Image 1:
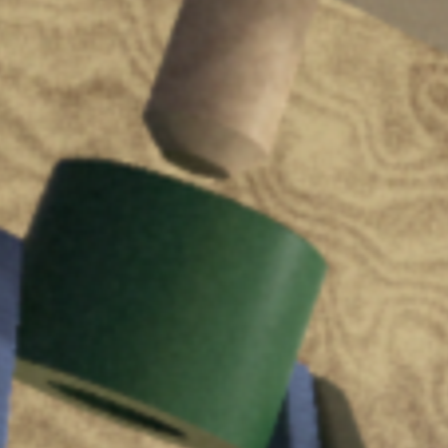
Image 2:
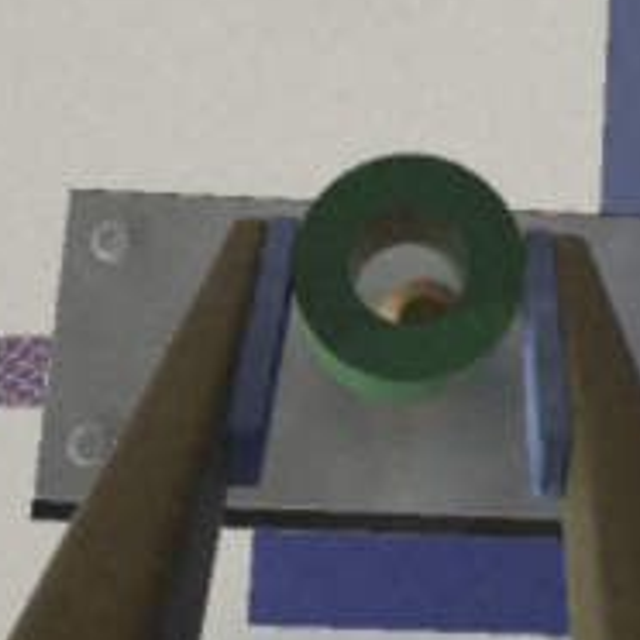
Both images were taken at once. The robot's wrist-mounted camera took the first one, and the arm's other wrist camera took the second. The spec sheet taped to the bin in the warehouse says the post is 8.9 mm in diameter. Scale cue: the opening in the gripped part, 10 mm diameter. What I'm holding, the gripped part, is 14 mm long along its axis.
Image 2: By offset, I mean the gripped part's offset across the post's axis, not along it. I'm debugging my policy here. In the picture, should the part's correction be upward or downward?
Downward
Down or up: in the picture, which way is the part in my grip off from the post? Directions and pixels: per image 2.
up
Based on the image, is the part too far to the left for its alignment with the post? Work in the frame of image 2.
Yes
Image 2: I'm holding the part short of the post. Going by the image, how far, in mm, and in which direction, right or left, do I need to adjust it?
1 mm, right
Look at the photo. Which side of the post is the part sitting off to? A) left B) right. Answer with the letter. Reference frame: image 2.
A
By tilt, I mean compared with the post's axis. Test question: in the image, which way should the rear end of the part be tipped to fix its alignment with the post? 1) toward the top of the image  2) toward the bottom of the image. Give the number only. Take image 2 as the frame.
2
